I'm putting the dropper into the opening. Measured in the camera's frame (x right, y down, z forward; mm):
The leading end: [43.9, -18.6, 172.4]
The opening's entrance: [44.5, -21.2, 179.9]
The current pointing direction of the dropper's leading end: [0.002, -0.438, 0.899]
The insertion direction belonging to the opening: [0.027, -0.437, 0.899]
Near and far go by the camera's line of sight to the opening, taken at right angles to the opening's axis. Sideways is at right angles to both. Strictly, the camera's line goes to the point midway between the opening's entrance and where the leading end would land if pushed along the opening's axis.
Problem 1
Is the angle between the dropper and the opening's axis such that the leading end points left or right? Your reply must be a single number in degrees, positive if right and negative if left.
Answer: -1
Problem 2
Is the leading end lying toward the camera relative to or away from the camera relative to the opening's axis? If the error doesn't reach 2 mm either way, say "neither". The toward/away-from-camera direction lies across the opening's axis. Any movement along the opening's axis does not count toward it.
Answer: neither
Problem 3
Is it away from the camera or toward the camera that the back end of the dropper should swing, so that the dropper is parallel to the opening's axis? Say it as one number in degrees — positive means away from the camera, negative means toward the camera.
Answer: -1
